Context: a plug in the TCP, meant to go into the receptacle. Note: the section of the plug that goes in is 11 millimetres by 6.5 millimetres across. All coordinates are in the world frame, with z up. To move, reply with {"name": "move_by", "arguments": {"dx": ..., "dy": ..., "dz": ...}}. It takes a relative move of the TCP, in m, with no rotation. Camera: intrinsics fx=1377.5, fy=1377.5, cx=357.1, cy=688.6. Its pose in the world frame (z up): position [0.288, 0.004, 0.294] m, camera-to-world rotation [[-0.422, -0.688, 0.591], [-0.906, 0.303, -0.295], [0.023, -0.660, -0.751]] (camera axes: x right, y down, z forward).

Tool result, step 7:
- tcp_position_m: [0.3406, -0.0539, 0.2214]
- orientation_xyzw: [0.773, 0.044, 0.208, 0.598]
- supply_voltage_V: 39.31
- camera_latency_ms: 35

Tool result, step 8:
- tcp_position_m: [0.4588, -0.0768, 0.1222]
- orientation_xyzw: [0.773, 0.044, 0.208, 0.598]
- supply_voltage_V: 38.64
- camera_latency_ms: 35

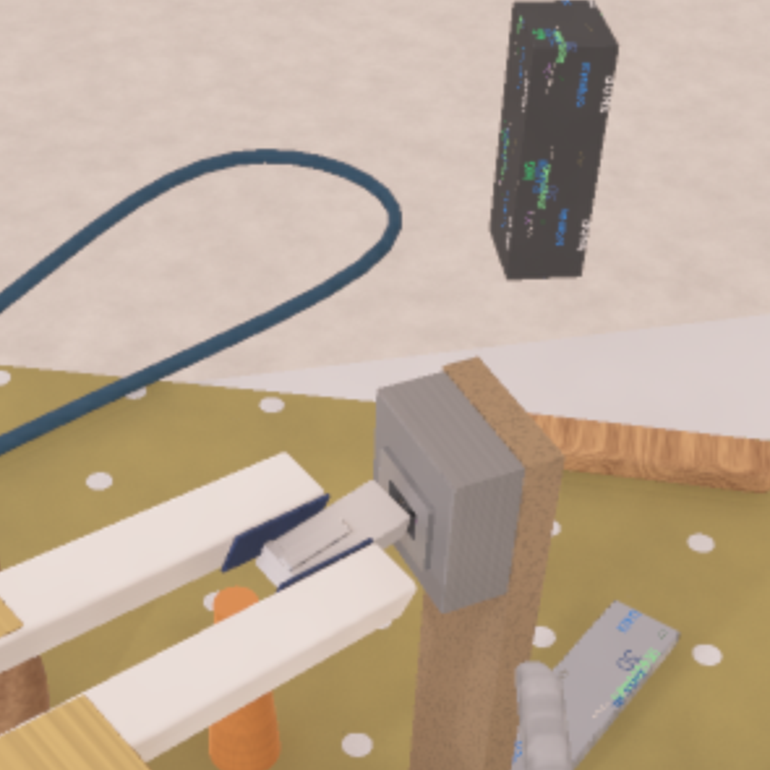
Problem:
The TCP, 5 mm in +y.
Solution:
{"name": "move_by", "arguments": {"dx": 0.0000, "dy": 0.0050, "dz": 0.0000}}

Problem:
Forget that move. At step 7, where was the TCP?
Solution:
[0.3406, -0.0539, 0.2214]

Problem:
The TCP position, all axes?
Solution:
[0.4588, -0.0768, 0.1222]
